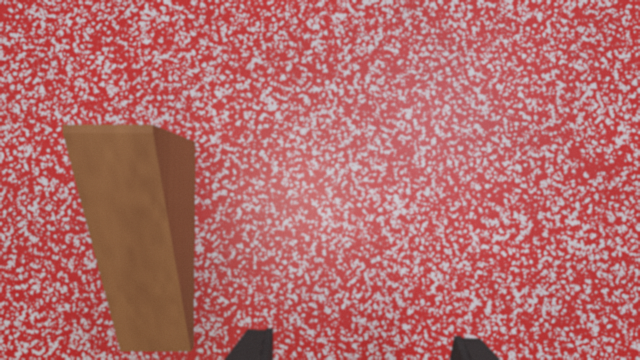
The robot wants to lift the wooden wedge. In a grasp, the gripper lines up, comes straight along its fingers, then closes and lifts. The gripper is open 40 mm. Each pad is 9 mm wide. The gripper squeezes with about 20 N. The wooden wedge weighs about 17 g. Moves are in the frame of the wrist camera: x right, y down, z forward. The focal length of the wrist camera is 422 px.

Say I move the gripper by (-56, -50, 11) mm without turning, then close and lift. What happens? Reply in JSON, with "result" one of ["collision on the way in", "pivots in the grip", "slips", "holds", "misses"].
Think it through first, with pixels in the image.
Open fingertips: (57, 125) and (216, 131)
Their height above the table: 31 mm
Way in: clear.
The fingers overlap it by 4 mm from their tips.
Width at the pads: 21 mm
Once gripped, the pads press on it head-on.
Weight: about 17 g
Center of mass: (145, 217)
The pads can hold that.
Answer: {"result": "holds"}

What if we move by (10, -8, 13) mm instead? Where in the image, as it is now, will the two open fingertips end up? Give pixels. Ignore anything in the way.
(317, 291) and (473, 297)

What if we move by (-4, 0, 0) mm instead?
(256, 341) and (433, 349)
